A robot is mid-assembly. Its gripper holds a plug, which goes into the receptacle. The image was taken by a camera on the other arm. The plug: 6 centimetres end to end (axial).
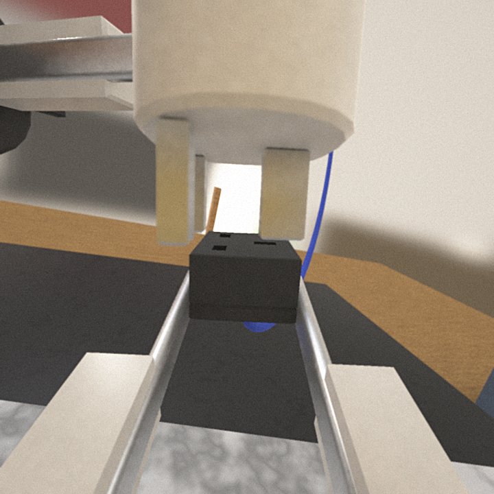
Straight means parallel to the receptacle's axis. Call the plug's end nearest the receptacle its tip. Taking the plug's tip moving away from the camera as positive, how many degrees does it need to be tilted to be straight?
6°
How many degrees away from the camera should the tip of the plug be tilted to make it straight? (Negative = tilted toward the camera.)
6°
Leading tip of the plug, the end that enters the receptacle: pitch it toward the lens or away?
Away
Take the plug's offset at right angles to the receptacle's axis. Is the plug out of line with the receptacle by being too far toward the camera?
Yes
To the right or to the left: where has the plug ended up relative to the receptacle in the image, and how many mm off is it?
To the left, 2 mm
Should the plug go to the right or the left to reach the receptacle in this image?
The right
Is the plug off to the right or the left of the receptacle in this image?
The left
